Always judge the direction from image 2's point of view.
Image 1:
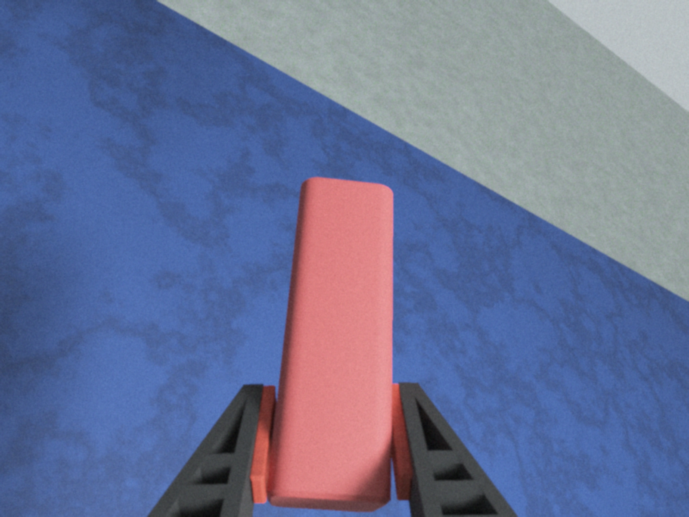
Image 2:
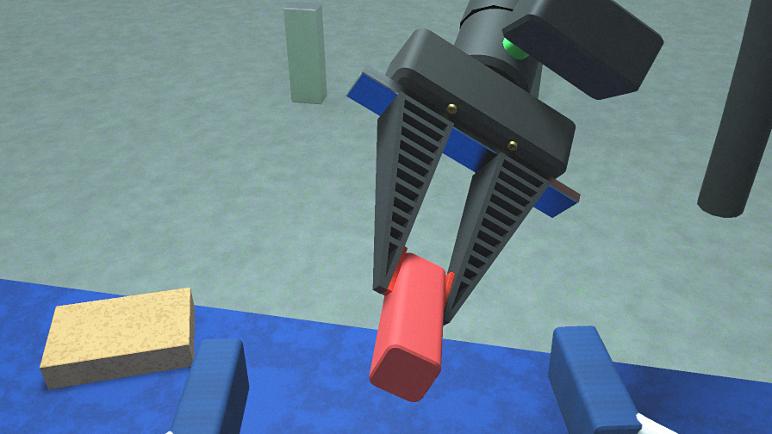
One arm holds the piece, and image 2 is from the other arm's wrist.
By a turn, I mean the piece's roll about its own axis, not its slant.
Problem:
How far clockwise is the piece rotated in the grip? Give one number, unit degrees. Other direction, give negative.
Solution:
-5.4
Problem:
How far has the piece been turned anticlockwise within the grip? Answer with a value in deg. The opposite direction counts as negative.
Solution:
5.4
